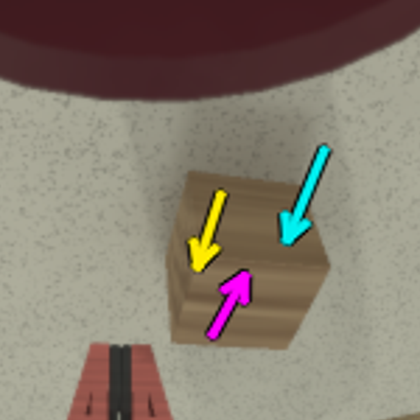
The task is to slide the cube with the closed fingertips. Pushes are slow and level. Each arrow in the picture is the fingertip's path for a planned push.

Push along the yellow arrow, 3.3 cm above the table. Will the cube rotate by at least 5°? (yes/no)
yes
